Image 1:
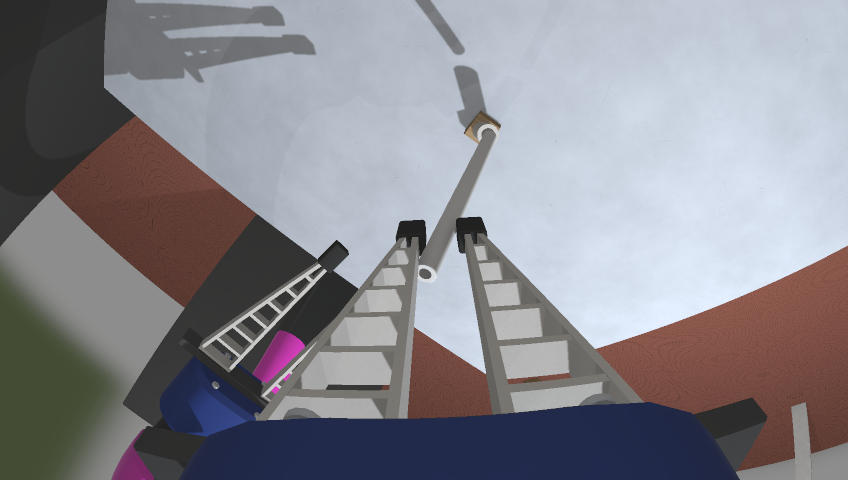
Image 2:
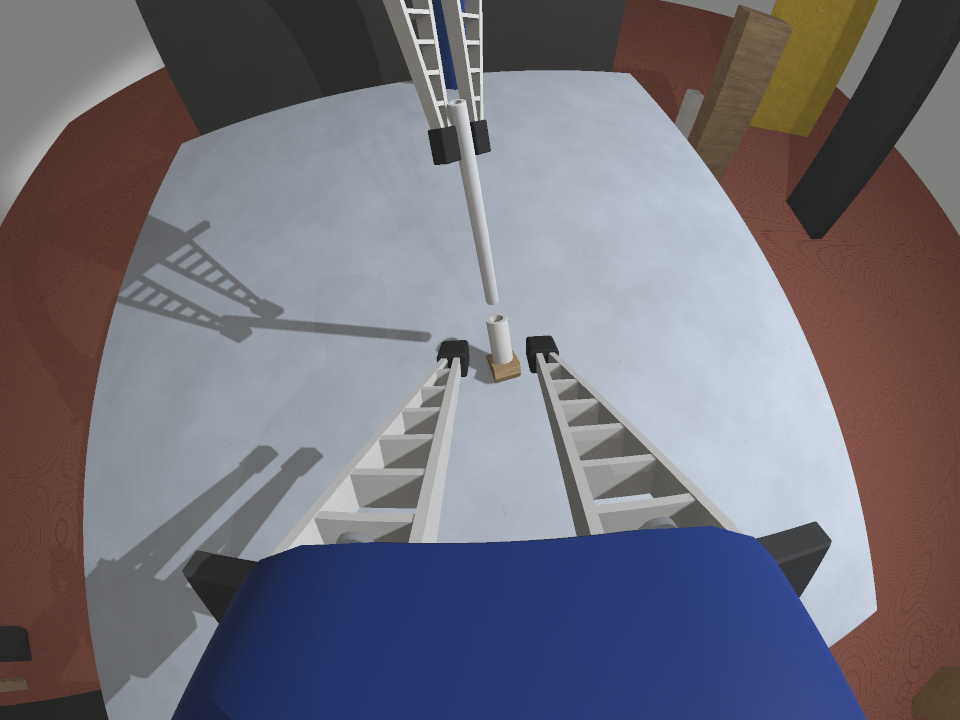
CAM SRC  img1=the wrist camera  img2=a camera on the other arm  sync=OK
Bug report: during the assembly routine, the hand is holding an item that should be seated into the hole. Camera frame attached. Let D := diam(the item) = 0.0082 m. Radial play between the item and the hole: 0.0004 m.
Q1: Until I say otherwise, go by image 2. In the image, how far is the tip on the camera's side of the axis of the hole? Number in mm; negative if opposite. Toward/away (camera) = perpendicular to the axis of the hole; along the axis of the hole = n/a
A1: 0.4
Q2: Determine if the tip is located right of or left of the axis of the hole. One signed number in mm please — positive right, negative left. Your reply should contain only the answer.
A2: -0.7
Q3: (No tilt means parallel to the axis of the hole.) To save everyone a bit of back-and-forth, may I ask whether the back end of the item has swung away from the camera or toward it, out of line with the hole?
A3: Toward
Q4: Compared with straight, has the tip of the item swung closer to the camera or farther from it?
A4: farther
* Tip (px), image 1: (489,136)
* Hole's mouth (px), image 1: (488,134)
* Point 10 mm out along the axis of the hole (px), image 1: (490,136)
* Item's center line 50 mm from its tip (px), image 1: (474,170)
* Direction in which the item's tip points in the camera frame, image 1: [0.30, -0.56, 0.77]
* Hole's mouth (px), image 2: (496,318)
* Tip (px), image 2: (492,300)
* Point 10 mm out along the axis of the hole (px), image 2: (494,305)
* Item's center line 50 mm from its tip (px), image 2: (482,241)
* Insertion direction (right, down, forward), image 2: [0.16, 0.81, 0.56]
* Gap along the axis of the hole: 13.9 mm
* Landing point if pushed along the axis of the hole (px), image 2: (495,318)
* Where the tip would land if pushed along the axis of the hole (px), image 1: (487,134)
